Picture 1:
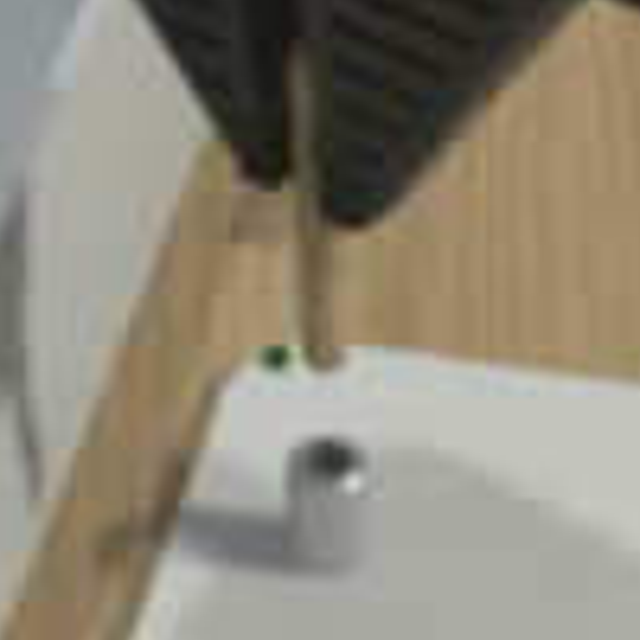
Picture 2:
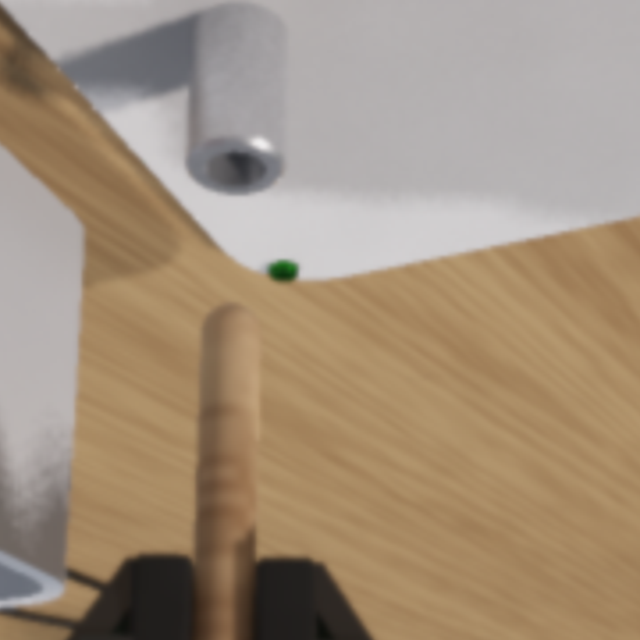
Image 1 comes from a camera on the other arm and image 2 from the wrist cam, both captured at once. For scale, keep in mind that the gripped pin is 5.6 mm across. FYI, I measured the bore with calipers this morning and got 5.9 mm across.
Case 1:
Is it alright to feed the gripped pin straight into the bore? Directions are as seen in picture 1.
Yes. It's lined up and straight, so guide it straight in.
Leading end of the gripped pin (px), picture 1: [324, 367]
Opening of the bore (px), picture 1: [326, 460]
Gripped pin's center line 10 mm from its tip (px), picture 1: [323, 298]
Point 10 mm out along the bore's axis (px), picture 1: [325, 395]
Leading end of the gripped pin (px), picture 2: [231, 306]
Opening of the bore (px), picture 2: [235, 169]
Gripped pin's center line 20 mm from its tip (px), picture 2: [226, 509]
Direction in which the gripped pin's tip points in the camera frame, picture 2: [0.03, -0.97, 0.24]
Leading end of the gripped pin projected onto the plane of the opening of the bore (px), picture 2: [235, 170]
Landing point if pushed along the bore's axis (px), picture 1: [326, 460]
